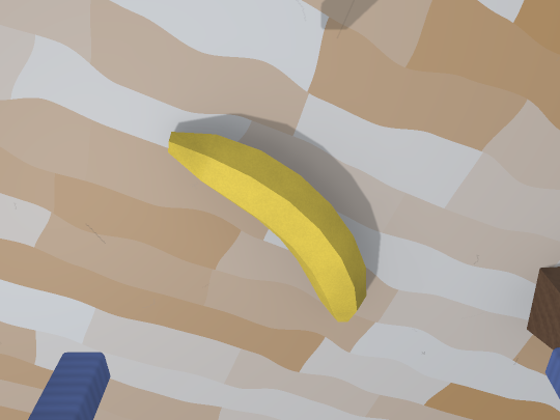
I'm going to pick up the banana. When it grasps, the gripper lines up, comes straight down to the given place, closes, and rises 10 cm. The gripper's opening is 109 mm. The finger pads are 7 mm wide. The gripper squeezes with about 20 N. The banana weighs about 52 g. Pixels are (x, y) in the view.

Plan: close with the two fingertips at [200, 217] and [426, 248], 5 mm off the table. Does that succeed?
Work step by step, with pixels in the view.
Way in: clear.
The fingers overlap it by 20 mm from their tips.
Width at the pads: 44 mm
Once gripped, the pads press on it about 10° from head-on.
Weight: about 52 g
Center of mass: [295, 227], 14 mm horizontally from the middle of where it's gripped
The pads can hold that.
Answer: Yes.
